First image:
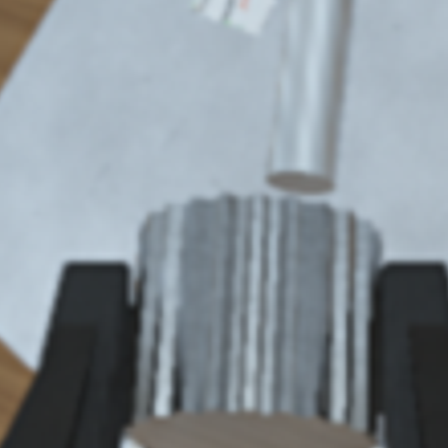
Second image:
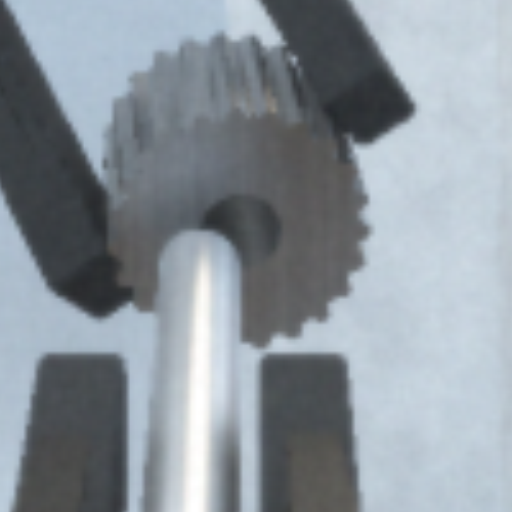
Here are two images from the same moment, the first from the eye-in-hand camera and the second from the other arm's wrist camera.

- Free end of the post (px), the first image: [300, 183]
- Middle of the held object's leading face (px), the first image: [260, 235]
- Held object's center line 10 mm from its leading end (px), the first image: [255, 340]
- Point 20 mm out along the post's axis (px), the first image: [276, 396]
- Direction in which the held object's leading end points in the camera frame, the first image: [0.04, -0.87, 0.50]
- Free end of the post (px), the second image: [199, 266]
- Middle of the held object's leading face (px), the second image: [240, 232]
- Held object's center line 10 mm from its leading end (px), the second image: [231, 184]
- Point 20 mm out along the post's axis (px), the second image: [203, 166]
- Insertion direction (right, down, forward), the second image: [0.01, 0.28, -0.96]
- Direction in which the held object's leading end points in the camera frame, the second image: [0.09, 0.27, -0.96]
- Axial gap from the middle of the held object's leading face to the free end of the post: 5.1 mm
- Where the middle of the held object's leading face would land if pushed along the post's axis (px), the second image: [240, 259]
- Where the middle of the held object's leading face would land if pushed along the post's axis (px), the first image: [267, 184]
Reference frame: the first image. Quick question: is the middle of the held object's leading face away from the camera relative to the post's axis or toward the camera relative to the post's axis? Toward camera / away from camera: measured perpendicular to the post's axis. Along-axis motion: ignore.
Away
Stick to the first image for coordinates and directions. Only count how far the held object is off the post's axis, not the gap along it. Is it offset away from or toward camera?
Away
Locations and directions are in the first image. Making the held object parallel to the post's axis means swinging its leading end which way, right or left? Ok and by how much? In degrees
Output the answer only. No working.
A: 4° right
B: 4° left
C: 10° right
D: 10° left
A
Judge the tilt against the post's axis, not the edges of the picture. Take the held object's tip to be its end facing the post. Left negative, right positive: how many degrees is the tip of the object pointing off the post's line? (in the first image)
-4°
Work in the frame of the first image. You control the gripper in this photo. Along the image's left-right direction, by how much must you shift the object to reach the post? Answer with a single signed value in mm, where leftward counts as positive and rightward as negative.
-3.2 mm
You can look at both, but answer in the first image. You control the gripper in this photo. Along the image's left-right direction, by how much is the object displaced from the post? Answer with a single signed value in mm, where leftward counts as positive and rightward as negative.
+3.2 mm
